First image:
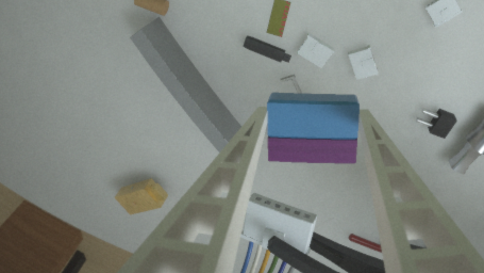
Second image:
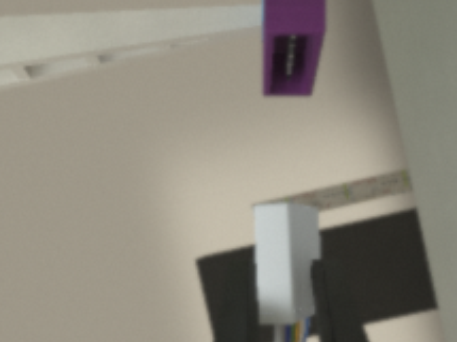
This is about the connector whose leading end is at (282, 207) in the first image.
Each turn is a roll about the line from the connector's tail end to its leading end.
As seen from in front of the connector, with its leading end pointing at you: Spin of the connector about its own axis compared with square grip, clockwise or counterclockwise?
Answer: Clockwise
